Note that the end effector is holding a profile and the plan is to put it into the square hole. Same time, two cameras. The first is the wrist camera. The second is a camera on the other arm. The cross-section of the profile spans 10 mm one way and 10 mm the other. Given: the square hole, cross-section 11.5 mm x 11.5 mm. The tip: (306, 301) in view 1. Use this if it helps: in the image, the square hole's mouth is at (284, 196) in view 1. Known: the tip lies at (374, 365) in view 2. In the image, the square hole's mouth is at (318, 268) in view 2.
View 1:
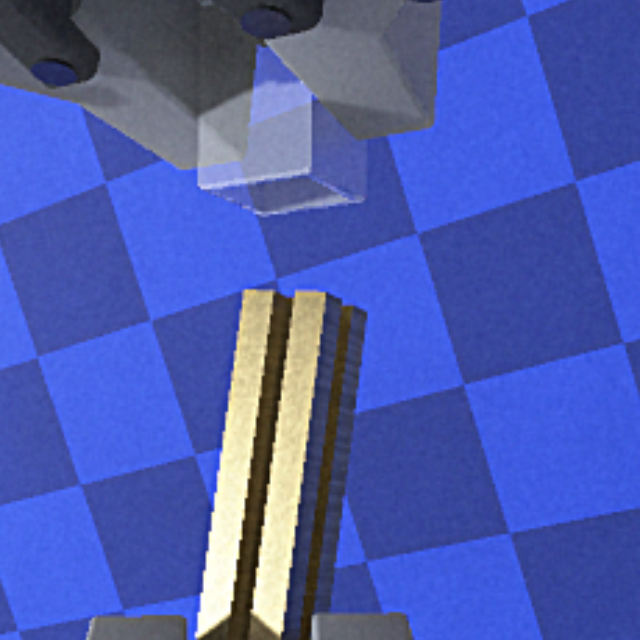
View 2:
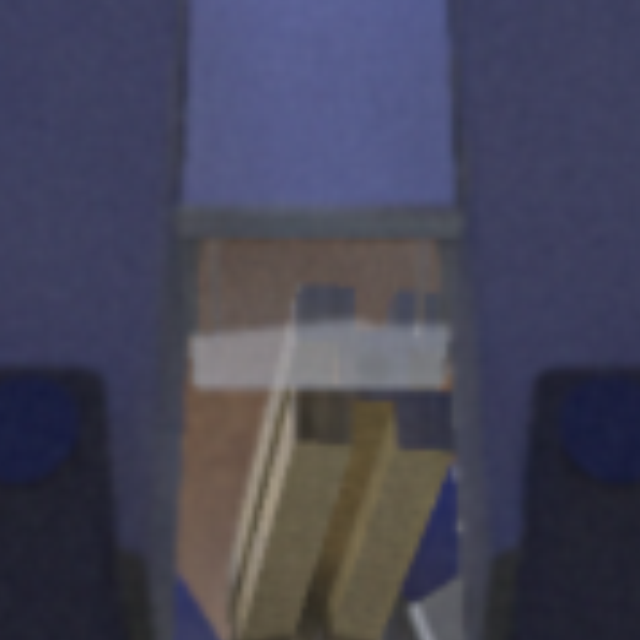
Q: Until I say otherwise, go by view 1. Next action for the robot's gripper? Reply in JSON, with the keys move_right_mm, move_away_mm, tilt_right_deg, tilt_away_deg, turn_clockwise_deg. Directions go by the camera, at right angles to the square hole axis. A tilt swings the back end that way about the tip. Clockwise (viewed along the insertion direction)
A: {"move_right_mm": -2.5, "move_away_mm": 2.7, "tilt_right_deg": 8, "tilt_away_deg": 0, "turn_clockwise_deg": 1}
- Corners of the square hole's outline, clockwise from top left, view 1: (213, 190), (306, 176), (352, 201), (264, 213)
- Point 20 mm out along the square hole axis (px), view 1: (283, 372)
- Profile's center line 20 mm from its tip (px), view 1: (282, 483)
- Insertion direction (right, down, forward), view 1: [0.00, -1.00, 0.10]
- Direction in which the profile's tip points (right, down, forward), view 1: [0.13, -0.99, 0.10]
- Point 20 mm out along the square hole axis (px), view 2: (318, 388)
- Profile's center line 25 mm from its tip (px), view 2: (327, 514)
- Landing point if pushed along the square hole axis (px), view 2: (378, 289)
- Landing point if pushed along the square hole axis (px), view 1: (306, 189)
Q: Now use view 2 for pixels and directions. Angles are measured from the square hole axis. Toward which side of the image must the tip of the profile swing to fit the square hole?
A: Left
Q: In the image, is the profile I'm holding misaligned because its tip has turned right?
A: Yes
